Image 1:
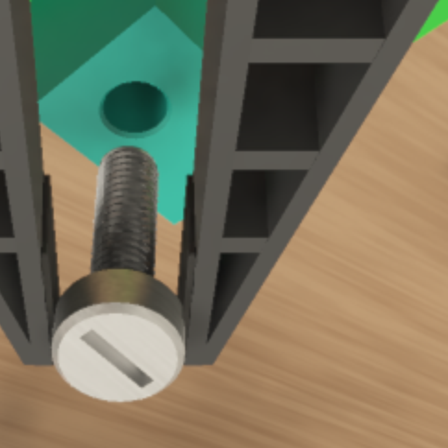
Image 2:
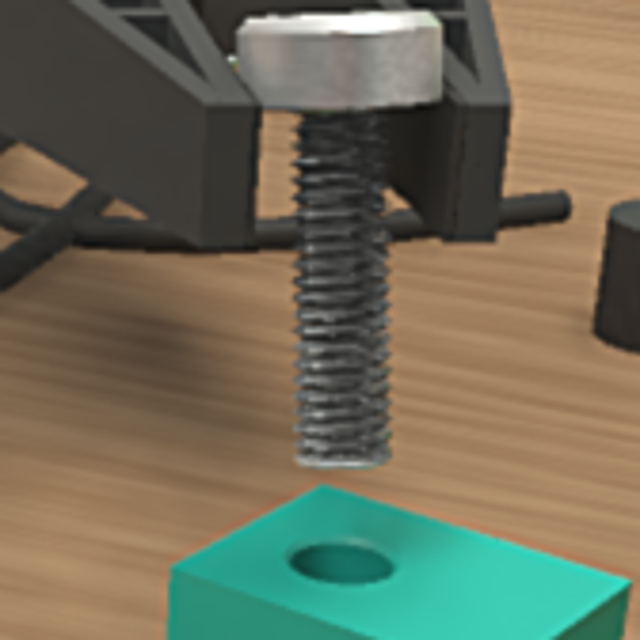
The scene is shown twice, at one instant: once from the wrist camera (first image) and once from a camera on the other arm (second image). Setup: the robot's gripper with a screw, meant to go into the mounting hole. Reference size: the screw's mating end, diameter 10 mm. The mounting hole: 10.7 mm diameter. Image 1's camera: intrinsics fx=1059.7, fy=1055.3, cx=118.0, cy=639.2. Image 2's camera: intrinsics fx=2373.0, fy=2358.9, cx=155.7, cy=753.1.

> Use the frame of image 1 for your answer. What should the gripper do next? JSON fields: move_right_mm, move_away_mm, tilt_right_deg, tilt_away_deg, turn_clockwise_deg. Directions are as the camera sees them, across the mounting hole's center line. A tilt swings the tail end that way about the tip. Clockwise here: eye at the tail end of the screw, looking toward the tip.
{"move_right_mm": 1.2, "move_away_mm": -1.1, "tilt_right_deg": 2, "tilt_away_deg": 12, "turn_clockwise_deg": 0}
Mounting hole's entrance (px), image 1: [135, 110]
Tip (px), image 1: [128, 171]
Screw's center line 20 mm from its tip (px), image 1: [123, 254]
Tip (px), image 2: [343, 460]
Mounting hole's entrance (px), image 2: [342, 559]
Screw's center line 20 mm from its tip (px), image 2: [341, 256]
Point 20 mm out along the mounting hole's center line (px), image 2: [359, 374]
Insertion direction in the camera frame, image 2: [-0.04, 0.87, 0.49]
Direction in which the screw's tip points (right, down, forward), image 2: [0.03, 0.95, 0.32]
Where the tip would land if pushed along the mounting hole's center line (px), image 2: [333, 564]
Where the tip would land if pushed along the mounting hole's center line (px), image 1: [128, 116]

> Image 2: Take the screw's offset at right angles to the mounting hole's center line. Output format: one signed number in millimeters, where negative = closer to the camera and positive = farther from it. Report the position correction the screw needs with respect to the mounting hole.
1

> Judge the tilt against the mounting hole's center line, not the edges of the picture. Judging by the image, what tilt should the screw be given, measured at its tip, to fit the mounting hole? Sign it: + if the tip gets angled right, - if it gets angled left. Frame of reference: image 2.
-5°

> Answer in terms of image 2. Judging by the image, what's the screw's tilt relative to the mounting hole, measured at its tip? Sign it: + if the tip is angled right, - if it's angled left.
5°
